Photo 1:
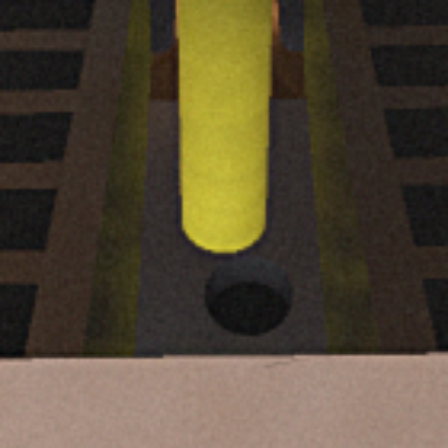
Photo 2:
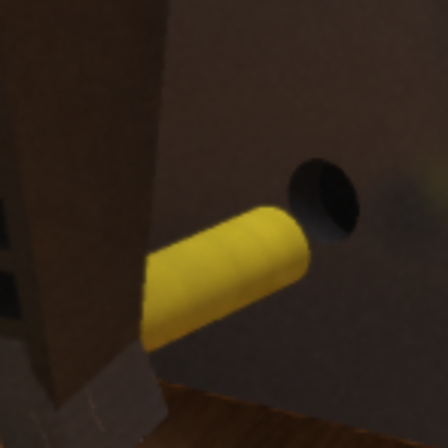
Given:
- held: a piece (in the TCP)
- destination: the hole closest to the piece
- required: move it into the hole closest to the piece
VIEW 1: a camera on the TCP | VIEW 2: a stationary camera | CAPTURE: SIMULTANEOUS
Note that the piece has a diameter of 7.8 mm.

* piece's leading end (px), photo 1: [223, 218]
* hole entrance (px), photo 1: [248, 295]
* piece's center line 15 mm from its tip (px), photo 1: [224, 106]
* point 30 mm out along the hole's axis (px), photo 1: [249, 112]
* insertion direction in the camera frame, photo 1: [0.01, 0.68, 0.73]
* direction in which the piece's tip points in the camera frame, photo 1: [0.00, 0.77, 0.64]
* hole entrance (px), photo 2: [323, 201]
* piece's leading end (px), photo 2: [276, 245]
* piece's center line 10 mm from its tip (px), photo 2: [206, 277]
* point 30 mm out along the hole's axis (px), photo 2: [113, 256]
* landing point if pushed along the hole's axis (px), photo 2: [342, 226]
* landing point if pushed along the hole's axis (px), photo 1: [224, 275]
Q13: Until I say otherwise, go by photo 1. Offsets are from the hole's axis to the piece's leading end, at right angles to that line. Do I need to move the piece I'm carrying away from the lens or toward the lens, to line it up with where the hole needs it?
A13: I need to move it toward the lens.
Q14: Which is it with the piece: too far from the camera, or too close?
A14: Too far from the camera, 2.2 mm.
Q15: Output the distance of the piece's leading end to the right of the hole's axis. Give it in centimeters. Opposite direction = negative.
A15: -0.23
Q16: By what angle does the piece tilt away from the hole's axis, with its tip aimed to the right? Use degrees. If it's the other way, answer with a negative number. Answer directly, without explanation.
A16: -1
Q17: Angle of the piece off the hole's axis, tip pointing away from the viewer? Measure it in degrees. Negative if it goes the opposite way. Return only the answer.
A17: -7
